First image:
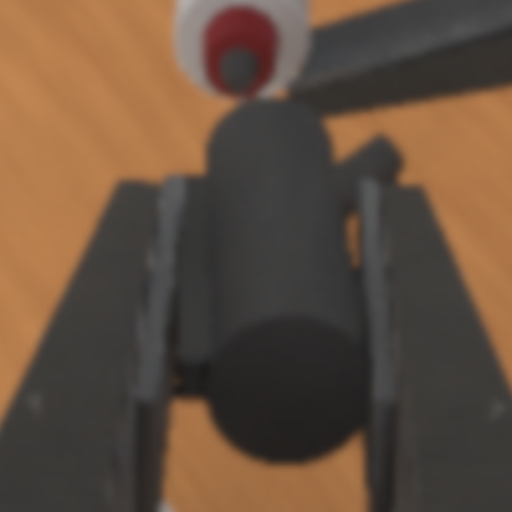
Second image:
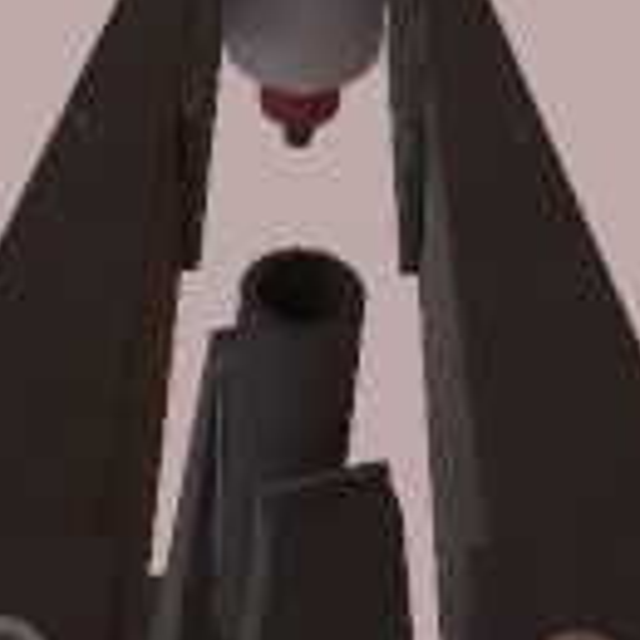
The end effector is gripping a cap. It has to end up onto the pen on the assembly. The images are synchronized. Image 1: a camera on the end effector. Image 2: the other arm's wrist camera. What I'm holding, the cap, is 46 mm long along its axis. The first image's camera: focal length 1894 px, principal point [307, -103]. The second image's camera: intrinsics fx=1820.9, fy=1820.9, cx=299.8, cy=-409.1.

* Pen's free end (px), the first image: [238, 84]
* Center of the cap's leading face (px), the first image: [269, 156]
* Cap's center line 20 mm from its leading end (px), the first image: [276, 242]
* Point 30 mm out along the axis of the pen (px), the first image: [230, 213]
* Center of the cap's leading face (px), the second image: [302, 289]
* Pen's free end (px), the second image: [297, 139]
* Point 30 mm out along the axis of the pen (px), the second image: [288, 352]
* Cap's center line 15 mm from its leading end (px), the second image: [292, 398]
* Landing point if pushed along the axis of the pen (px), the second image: [308, 162]
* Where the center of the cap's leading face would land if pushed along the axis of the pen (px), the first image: [270, 86]
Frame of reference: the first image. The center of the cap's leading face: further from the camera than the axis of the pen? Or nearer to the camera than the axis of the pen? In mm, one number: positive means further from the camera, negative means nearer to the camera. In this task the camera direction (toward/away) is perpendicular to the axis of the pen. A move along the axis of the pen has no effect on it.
0.1
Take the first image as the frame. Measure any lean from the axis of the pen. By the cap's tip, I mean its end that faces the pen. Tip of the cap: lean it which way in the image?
Right
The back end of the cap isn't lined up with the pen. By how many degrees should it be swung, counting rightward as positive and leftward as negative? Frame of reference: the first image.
-2.4°
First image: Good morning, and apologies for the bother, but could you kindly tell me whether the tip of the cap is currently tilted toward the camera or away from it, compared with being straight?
Away
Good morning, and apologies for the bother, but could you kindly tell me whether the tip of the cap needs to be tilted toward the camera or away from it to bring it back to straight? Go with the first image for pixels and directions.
Toward
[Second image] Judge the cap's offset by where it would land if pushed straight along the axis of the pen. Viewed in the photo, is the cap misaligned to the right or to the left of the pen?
Right
